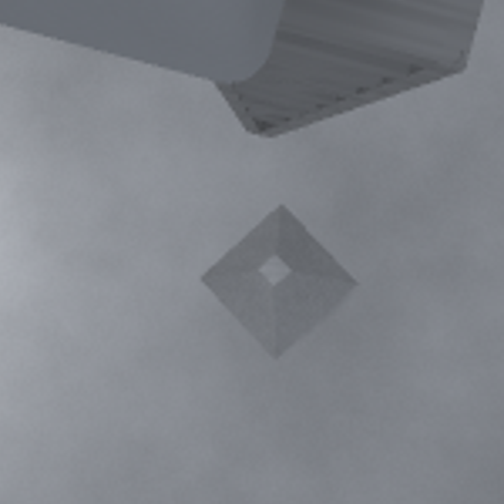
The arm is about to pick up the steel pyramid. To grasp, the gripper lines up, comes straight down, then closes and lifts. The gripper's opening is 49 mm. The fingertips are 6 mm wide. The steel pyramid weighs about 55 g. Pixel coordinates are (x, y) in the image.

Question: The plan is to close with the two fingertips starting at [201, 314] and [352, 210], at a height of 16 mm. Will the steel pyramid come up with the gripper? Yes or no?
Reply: No
